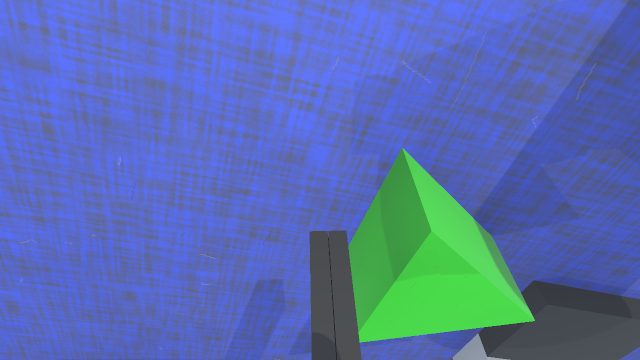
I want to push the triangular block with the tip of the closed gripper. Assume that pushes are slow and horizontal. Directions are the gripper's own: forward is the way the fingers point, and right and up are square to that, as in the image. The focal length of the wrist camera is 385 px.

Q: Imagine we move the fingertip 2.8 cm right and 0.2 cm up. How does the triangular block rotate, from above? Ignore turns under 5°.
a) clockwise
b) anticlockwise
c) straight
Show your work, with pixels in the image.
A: The push goes from (327, 255) to (430, 248).
In the image, it goes mostly right.
The center of mass is at (423, 257). Projected to the push's height, it's at (433, 287).
The push's line passes above the center of mass.
Pushing right, above the center of mass, turns it clockwise.
Answer: a

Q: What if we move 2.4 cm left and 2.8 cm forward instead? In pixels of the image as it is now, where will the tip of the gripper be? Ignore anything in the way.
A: (249, 191)

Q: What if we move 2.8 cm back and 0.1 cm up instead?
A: (332, 354)

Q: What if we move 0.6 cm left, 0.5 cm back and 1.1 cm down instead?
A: (305, 294)

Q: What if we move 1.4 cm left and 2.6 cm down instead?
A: (281, 310)
